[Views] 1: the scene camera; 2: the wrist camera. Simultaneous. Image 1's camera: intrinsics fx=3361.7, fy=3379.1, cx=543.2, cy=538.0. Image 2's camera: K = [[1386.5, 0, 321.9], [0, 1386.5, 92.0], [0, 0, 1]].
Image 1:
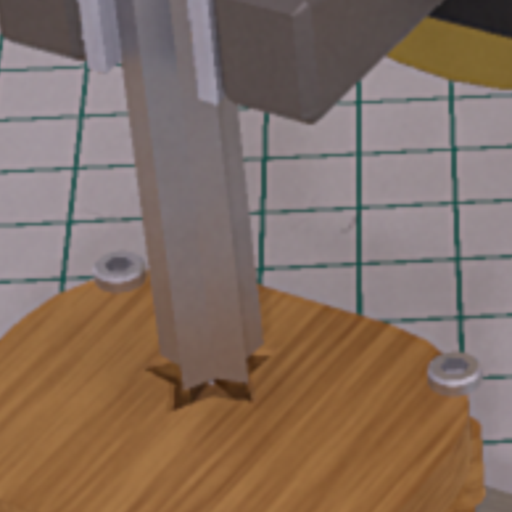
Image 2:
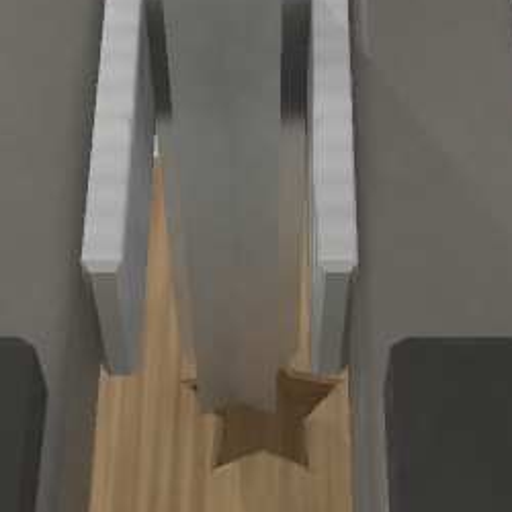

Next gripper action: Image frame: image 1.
Shift the held peg 0.6 mm left and 3.0 mm to the far side. Then guide it straight in.
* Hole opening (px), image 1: [209, 370]
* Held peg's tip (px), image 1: [213, 362]
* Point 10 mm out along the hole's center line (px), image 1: [200, 293]
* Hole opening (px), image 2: [263, 406]
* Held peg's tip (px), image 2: [239, 370]
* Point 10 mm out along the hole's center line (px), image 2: [263, 358]
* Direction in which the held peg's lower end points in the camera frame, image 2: [-0.03, 0.60, 0.80]
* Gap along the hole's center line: 3.2 mm
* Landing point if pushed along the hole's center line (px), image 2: [239, 384]
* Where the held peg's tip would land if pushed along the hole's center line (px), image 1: [216, 387]
